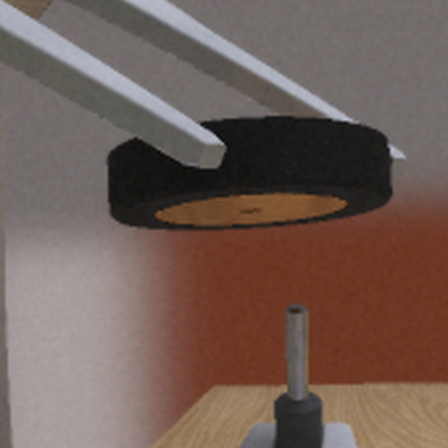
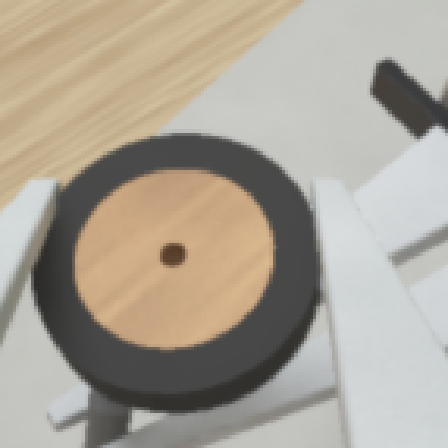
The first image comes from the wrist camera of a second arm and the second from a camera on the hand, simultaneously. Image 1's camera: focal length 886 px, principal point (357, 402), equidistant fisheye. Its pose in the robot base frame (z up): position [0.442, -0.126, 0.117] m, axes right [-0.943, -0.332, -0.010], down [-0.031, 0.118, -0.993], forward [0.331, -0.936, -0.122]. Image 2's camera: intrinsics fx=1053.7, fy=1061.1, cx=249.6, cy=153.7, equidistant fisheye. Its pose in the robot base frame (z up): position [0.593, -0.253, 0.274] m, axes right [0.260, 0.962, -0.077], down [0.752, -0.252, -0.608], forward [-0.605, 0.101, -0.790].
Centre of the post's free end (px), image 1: (296, 306)
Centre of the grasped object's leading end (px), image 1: (251, 210)
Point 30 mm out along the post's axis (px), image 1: (295, 130)
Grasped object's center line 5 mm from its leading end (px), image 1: (249, 180)
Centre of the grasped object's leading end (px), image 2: (181, 283)
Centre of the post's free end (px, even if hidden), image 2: (119, 337)
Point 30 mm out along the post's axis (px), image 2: (136, 213)
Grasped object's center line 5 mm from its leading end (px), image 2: (177, 268)
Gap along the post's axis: 18.0 mm
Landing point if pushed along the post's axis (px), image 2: (168, 352)
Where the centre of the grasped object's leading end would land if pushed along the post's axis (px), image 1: (254, 317)
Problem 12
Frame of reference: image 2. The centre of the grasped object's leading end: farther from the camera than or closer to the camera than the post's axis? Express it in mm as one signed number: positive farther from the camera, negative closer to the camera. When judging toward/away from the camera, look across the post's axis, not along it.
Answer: -1.5
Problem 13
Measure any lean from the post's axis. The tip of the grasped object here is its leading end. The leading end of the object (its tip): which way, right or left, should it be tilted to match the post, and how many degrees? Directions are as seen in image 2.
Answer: Left, 14°
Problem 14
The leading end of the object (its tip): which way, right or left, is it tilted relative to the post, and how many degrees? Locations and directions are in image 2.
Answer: Right, 14°
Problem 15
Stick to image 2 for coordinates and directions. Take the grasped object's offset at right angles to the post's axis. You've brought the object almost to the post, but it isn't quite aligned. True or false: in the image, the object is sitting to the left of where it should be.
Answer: False
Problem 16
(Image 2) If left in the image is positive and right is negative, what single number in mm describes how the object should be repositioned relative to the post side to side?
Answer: +8.8 mm
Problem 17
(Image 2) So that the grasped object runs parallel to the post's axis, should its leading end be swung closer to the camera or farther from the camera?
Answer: Closer
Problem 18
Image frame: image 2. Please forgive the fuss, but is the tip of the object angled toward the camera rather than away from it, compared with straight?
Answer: No
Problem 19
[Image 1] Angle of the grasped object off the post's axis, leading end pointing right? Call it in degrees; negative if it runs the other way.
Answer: 2
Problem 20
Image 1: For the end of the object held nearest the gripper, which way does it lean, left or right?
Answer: left
